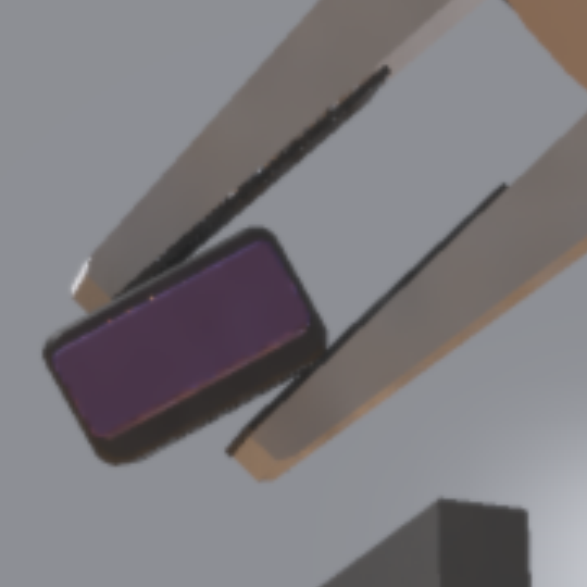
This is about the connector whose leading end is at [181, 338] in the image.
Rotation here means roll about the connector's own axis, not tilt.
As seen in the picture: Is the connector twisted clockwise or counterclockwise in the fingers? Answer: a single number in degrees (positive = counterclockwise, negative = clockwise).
-17
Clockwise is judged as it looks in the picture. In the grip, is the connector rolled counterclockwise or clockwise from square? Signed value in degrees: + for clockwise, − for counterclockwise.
17
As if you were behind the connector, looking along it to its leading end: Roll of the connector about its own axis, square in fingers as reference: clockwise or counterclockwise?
counterclockwise
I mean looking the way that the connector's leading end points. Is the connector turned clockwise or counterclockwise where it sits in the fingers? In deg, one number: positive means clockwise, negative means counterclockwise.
-17
